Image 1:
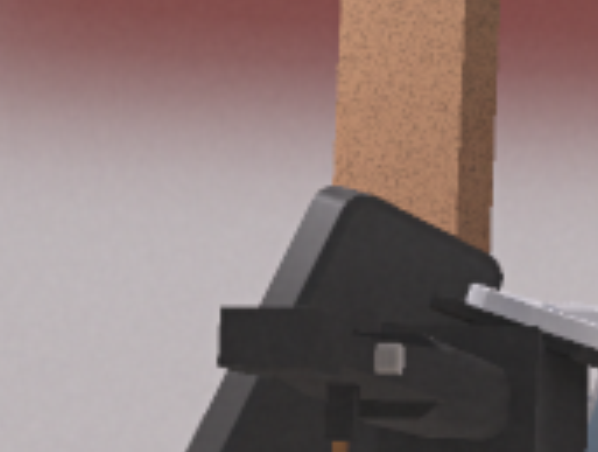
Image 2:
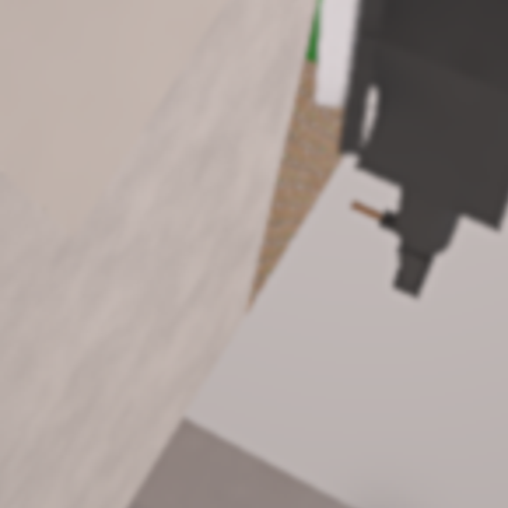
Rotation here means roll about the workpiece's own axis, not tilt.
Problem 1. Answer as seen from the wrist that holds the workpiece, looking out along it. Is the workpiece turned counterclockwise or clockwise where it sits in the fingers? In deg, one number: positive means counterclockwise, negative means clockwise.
-18
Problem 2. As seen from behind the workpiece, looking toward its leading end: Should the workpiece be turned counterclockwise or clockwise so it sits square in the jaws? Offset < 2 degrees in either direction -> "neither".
Counterclockwise
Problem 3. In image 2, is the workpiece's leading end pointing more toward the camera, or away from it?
Away
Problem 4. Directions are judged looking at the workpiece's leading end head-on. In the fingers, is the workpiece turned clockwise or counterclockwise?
Counterclockwise
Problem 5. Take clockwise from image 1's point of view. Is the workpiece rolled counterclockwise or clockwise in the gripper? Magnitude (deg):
Counterclockwise, 18 degrees
